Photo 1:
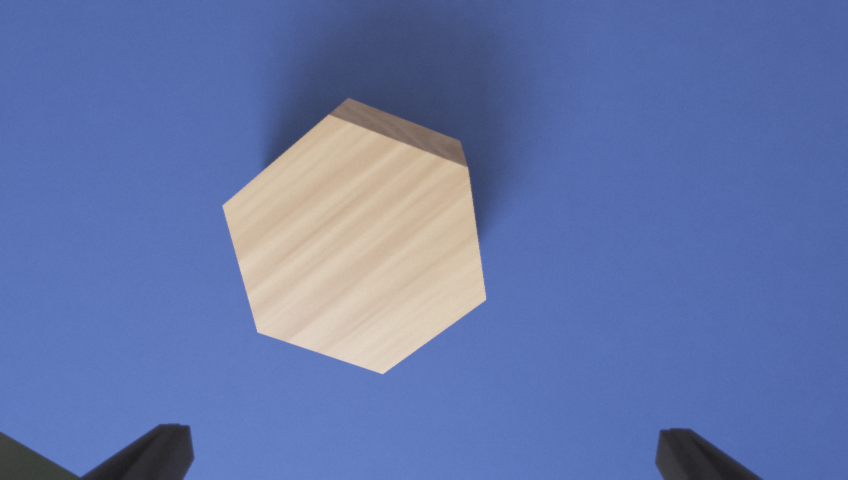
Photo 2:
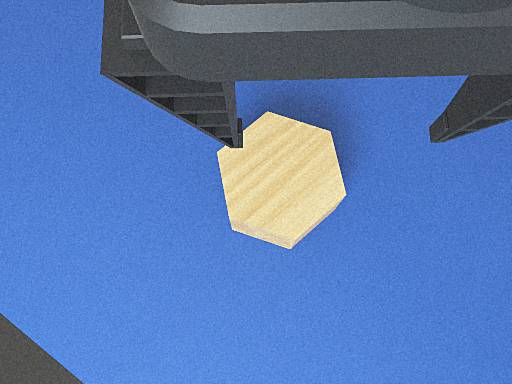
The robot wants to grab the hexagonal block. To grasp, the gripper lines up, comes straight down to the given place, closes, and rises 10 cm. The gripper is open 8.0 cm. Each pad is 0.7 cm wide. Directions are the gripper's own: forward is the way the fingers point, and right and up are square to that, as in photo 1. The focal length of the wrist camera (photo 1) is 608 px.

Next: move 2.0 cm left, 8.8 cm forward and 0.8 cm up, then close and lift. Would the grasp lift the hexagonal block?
Yes.
